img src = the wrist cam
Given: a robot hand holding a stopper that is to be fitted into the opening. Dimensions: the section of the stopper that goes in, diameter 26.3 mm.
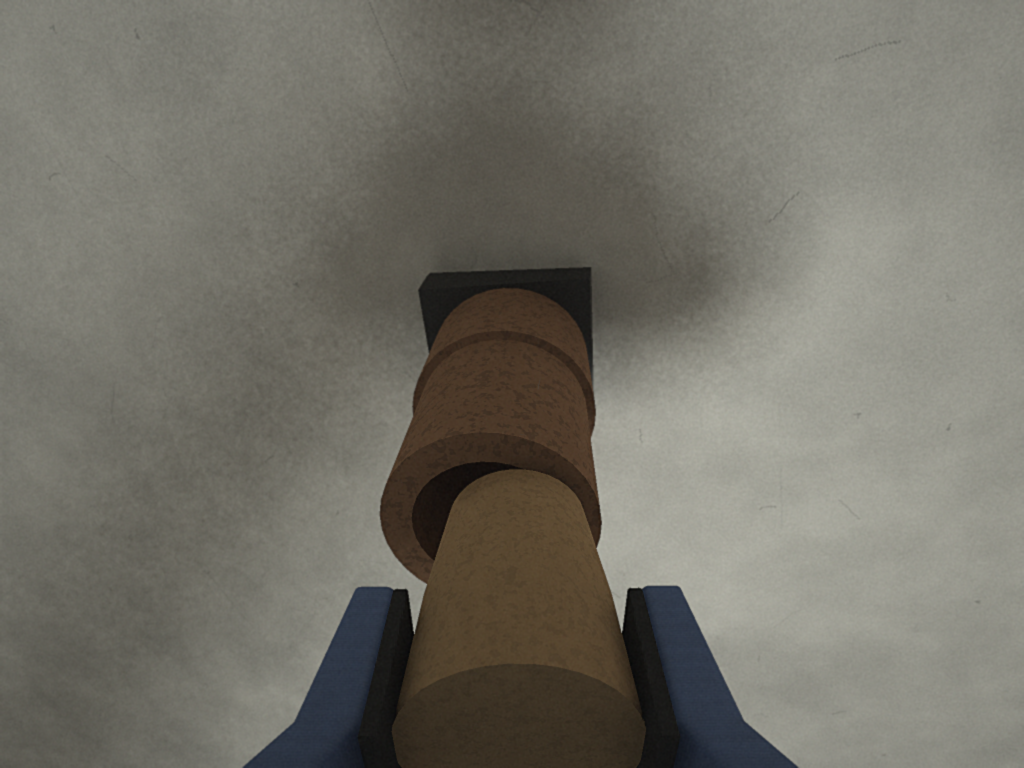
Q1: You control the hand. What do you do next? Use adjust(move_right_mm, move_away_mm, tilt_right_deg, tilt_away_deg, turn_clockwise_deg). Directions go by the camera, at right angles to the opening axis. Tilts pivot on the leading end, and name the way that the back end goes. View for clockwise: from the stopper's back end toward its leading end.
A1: adjust(-4.5, 2.4, -3, 0, 0)
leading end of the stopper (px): (517, 524)
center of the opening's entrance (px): (489, 525)
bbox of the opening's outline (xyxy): [411, 461, 568, 581]
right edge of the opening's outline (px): (568, 533)
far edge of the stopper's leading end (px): (511, 573)
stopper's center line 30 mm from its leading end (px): (518, 701)
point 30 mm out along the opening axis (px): (468, 697)
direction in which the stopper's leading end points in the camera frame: [0.00, -0.47, 0.88]
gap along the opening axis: 2 mm
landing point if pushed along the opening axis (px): (517, 517)
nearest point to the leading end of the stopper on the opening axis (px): (489, 532)
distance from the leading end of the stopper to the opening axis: 5 mm
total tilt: 3 degrees
